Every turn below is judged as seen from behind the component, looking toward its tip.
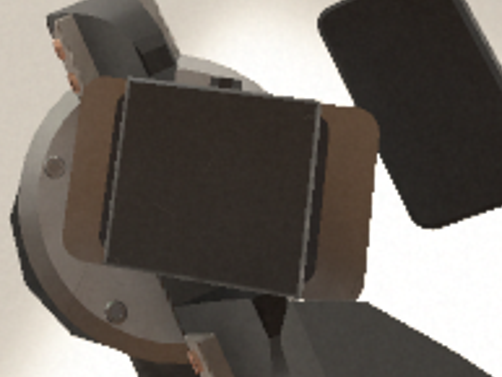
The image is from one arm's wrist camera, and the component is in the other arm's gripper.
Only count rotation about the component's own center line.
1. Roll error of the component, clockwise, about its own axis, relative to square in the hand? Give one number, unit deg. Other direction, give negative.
-32
